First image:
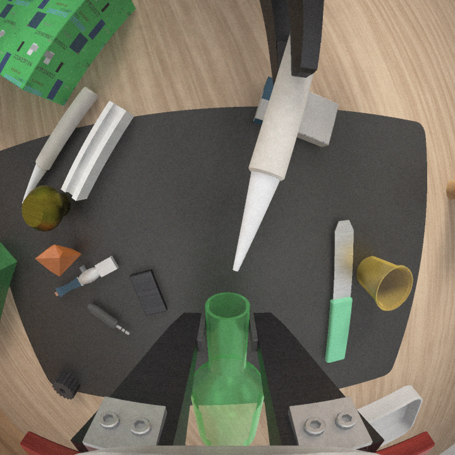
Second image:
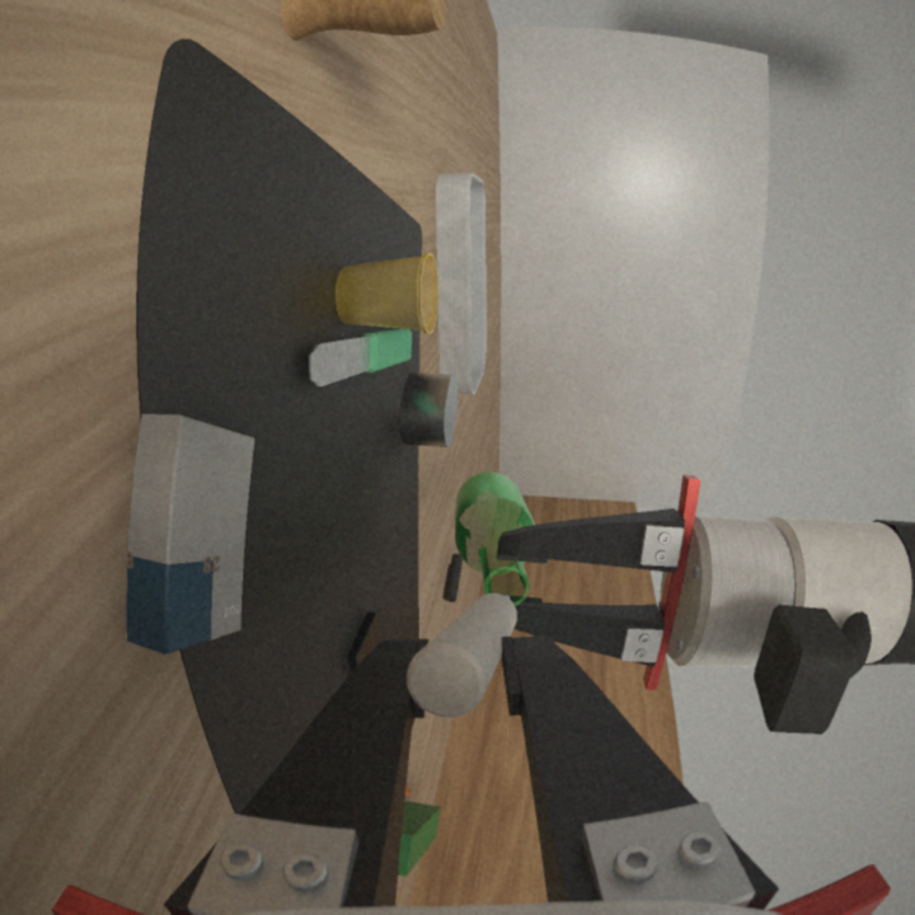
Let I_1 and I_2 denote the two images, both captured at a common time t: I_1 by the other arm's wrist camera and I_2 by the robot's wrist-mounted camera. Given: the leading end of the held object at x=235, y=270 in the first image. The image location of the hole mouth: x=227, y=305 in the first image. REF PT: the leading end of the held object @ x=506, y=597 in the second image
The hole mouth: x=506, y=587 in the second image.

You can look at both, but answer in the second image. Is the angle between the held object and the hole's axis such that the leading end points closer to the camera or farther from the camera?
Farther
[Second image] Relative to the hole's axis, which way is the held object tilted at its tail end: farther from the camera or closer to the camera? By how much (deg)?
Closer, 20°
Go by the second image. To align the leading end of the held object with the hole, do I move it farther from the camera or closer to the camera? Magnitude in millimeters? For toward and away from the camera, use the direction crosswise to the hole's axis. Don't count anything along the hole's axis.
Farther, 3.6 mm
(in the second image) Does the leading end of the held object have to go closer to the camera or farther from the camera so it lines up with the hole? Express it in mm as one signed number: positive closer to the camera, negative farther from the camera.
-3.6
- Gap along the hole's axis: 16.7 mm
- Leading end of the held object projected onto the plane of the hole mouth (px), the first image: x=234, y=302
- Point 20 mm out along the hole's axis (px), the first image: x=227, y=265
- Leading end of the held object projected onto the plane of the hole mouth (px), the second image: x=503, y=580
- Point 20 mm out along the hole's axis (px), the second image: x=511, y=609
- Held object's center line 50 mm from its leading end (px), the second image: x=489, y=621
